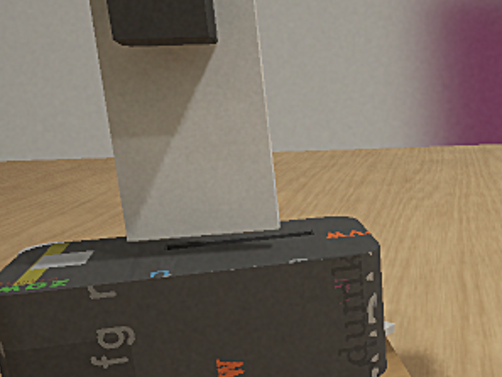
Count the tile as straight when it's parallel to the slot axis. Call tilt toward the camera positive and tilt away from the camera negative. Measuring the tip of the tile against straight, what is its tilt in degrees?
+5°
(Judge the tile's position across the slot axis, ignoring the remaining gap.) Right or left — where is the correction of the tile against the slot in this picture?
Right
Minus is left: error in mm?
-7.5 mm
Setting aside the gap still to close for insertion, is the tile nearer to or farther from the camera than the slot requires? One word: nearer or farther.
nearer
